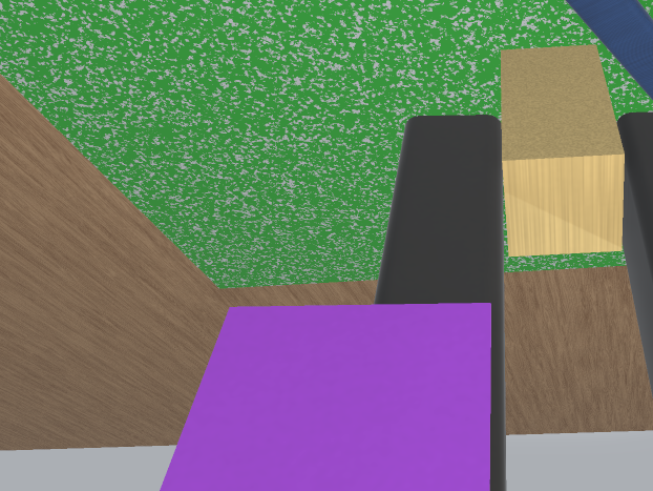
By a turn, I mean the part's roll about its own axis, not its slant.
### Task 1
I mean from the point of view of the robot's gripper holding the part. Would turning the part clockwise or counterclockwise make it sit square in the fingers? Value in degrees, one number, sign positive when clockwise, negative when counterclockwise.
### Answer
+2
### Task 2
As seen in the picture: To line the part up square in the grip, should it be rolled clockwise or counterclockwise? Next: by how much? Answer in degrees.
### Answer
clockwise, 2 deg
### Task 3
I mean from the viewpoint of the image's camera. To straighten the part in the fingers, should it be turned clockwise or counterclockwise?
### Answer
clockwise
